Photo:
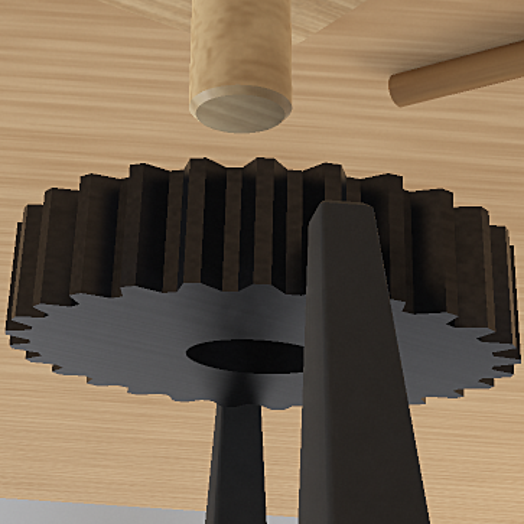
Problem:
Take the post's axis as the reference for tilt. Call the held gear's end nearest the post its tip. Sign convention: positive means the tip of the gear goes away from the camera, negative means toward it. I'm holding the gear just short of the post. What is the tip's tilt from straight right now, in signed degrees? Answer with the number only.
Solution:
-2

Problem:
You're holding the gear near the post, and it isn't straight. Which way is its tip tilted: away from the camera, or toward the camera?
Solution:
toward

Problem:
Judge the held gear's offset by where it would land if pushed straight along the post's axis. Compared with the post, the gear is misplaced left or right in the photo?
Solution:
Right

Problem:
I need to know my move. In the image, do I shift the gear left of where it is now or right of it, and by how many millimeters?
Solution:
Left of it, 2.0 mm
